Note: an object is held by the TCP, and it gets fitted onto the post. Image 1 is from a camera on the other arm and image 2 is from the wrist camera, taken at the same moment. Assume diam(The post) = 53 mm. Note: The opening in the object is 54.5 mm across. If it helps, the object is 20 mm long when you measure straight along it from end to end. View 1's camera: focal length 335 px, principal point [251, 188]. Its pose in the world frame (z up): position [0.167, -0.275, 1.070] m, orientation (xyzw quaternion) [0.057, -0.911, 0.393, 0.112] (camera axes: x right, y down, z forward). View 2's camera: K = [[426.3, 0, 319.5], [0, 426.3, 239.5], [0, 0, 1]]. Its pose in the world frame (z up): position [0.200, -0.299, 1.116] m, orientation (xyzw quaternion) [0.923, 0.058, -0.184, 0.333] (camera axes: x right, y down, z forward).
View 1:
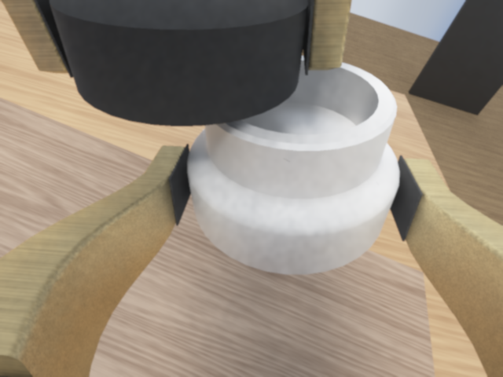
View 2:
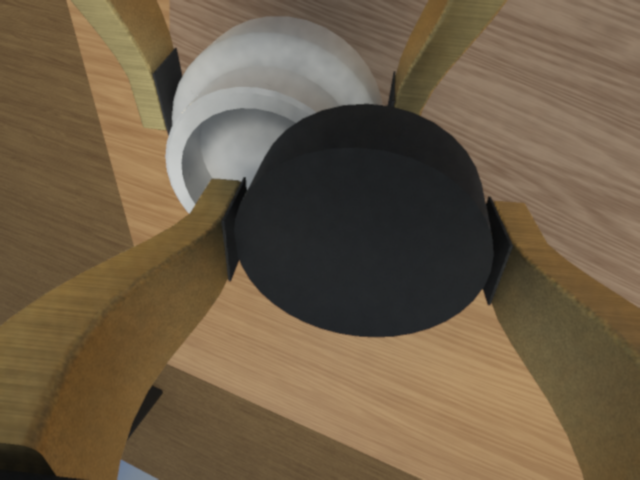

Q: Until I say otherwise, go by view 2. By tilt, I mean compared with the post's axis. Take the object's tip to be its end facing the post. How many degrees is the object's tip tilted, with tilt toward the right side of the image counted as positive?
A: 2°
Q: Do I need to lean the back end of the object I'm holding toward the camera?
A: Yes.
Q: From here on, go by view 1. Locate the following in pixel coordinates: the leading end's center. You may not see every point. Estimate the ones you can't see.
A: [192, 72]
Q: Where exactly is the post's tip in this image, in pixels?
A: [297, 90]
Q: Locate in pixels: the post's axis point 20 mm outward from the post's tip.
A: [305, 12]
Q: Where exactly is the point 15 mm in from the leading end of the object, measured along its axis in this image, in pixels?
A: [187, 13]
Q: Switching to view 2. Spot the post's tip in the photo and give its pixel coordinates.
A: [258, 184]
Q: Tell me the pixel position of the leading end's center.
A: [364, 209]
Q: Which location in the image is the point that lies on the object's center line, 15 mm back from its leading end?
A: [359, 247]
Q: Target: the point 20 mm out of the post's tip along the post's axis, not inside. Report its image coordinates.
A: [238, 229]
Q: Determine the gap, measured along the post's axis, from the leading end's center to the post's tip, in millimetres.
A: 3.4 mm
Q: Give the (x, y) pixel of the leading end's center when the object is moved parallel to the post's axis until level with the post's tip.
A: [365, 202]
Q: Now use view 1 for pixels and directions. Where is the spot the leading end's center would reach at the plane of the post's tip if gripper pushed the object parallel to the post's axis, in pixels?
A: [193, 84]
